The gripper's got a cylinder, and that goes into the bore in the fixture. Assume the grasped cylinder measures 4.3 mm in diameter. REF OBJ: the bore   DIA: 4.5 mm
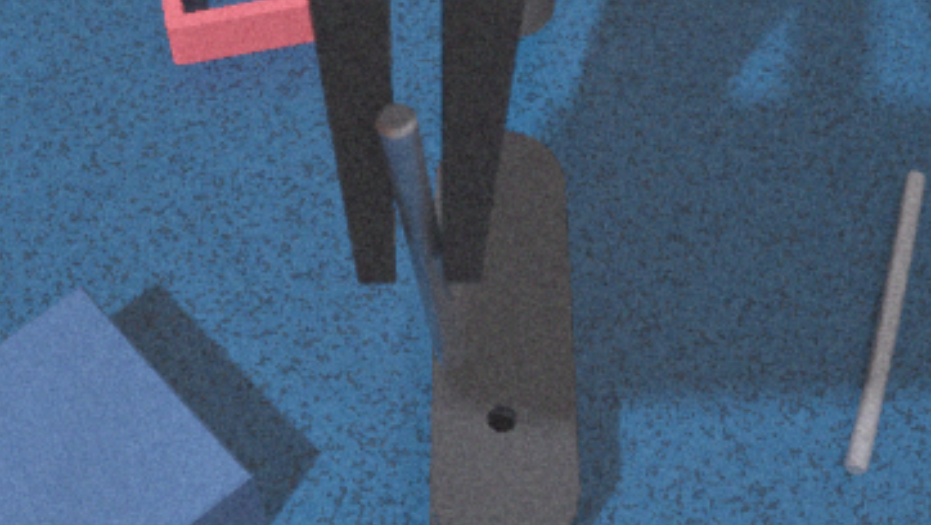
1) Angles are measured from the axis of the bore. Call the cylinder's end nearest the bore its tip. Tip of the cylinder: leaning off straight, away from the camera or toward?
Away
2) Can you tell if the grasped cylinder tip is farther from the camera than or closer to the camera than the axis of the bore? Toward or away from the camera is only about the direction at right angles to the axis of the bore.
farther
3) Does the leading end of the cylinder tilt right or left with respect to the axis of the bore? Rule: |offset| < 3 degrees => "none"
right
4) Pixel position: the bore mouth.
[502, 419]
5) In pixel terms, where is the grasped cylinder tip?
[450, 357]
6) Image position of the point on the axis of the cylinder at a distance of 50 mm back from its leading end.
[413, 194]
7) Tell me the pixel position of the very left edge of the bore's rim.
[486, 418]
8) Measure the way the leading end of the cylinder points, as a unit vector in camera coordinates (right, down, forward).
[0.13, 0.52, 0.85]
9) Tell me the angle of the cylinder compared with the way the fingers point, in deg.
22.5 degrees
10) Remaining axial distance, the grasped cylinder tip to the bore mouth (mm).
5 mm
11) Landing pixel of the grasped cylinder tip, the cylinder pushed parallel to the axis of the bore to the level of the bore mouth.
[450, 372]
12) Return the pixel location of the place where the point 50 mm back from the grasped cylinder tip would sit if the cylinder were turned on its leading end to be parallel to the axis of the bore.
[457, 147]
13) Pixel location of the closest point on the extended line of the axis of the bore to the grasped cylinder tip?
[503, 404]
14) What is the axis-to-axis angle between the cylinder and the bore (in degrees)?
9.3 degrees
